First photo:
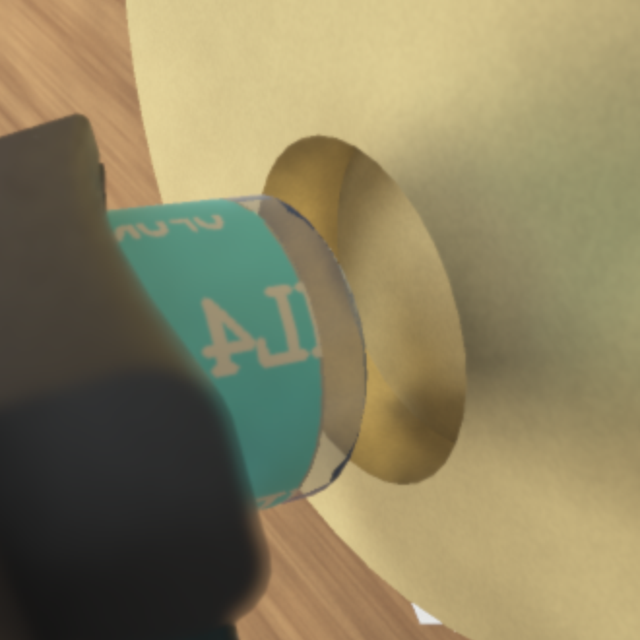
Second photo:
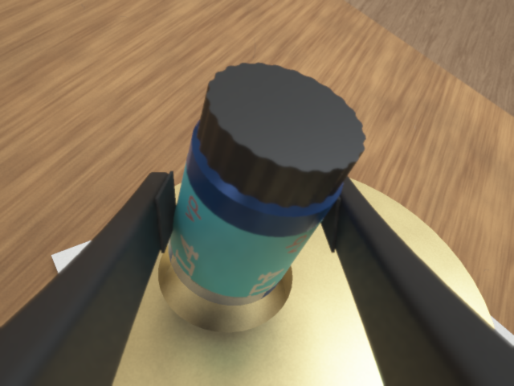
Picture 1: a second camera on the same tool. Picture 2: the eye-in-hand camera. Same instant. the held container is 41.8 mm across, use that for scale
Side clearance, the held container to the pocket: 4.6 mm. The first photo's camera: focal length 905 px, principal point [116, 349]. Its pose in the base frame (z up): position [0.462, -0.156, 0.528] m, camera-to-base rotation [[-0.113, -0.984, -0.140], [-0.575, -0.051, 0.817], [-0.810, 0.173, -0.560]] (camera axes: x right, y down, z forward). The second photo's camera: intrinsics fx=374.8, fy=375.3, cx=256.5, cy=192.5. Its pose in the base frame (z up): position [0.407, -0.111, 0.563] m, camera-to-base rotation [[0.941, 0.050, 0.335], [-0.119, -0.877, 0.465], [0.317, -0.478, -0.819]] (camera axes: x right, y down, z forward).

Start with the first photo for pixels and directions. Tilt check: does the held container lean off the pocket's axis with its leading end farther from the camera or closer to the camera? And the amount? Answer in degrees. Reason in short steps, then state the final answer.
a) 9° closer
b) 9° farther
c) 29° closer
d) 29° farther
Leading end at [277, 345]
10 mm back along its center line: [214, 357]
If it were straight, that would be at [212, 366]
The difference has a component of 3.9 px closer to the camera
At about 2.57 px/mm, that's 3.9 / 2.57 = 1.5 mm
Its rear end leans asin(1.5 / 10) = 9° that way, so its leading end points farther from the camera
Answer: b
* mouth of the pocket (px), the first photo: [344, 314]
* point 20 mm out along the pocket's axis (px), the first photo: [219, 354]
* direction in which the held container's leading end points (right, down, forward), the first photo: [0.91, -0.16, 0.39]
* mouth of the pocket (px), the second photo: [226, 268]
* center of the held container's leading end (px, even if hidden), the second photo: [227, 252]
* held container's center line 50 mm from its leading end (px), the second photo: [271, 151]
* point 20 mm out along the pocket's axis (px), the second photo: [231, 234]
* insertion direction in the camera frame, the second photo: [-0.13, 0.73, 0.67]
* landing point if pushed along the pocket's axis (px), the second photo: [224, 272]
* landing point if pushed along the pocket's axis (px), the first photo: [351, 321]
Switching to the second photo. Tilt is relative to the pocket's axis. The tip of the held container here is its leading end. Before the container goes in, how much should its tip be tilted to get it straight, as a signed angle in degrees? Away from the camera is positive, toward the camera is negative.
-5°
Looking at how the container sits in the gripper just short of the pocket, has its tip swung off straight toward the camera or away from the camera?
Its tip has swung 5° away from the camera.
